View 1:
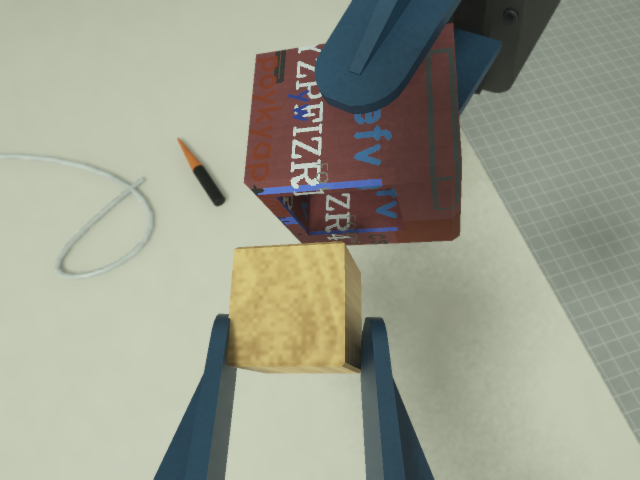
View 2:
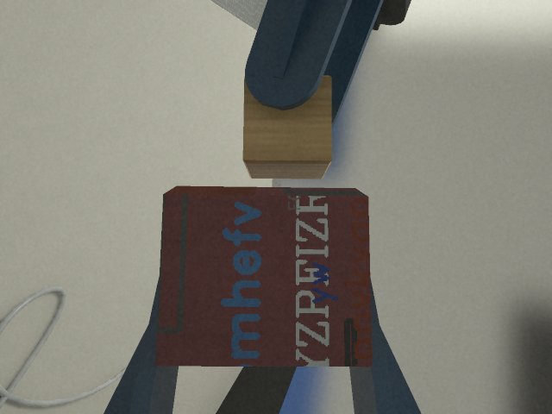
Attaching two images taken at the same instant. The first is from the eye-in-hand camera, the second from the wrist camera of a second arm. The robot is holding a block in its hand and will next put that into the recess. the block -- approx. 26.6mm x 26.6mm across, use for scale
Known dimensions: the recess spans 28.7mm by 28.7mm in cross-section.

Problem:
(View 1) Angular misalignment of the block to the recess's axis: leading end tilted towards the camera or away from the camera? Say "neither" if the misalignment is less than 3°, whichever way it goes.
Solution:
neither
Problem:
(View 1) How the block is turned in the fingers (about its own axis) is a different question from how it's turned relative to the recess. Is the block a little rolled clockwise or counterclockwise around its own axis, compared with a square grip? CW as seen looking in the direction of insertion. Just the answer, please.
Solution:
counterclockwise
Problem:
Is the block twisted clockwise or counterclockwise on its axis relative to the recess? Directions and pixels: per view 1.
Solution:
clockwise
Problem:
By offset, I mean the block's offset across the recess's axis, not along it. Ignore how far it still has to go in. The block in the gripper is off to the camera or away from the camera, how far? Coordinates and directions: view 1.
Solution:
Away from the camera, 0.9 mm.
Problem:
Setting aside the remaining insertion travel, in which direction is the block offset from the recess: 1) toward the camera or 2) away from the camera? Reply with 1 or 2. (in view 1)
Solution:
2
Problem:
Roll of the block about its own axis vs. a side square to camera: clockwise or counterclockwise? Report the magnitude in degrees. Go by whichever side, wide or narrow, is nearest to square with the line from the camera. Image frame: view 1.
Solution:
15.1° counterclockwise
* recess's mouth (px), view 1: [345, 214]
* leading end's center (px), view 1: [302, 259]
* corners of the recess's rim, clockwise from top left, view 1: [275, 197], [394, 188], [406, 230], [308, 235]
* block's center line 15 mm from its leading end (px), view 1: [300, 317]
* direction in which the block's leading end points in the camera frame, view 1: [0.01, -0.95, 0.32]
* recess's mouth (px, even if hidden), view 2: [282, 203]
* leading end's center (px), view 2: [286, 171]
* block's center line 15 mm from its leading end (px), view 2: [287, 127]
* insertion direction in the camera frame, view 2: [-0.01, 0.99, -0.14]
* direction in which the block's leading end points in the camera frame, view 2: [-0.01, 0.99, -0.11]
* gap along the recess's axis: 12.3 mm
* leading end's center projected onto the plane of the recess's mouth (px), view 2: [286, 208]
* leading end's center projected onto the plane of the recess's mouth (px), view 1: [304, 214]
